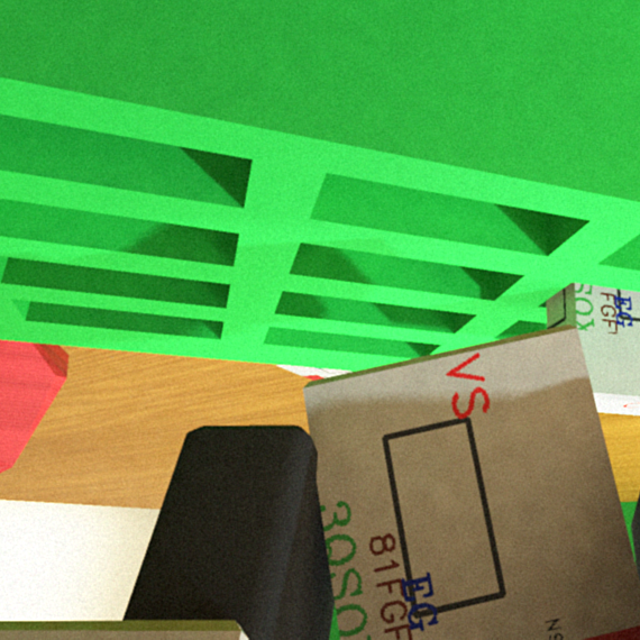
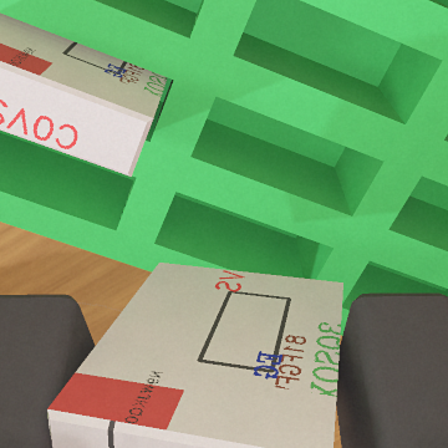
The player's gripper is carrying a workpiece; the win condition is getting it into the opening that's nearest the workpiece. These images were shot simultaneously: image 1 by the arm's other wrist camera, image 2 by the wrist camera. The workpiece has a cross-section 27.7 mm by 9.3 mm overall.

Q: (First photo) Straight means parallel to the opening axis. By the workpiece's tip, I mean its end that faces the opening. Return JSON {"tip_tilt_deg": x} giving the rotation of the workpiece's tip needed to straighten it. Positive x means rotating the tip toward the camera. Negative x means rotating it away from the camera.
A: {"tip_tilt_deg": -9}

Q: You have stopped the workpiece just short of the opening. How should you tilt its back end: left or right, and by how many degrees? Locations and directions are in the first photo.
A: Left, 13°

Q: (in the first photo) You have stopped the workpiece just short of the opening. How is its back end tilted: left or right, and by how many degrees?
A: Right, 13°

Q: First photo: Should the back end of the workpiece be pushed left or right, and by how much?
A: Left, 13°

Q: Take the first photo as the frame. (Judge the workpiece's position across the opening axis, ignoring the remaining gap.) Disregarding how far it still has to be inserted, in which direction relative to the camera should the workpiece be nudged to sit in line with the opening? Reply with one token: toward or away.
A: toward

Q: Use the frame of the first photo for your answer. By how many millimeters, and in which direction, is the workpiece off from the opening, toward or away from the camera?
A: 1 mm away from the camera
